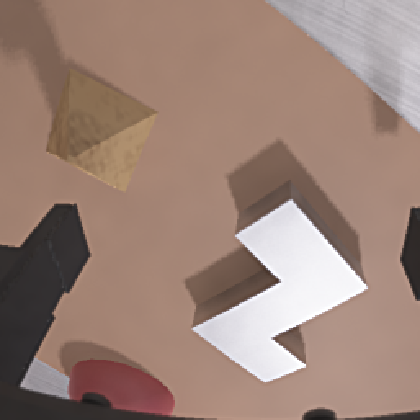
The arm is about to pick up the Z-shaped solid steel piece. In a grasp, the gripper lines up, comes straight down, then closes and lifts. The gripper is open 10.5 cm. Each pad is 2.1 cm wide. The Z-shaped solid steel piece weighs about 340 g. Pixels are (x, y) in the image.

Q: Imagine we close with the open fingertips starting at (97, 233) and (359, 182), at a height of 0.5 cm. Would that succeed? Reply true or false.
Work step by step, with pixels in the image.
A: Way in: clear.
The fingers overlap it by 0.9 cm from their tips.
They meet a corner or a slope.
That's too steep for friction to hold.
Answer: false
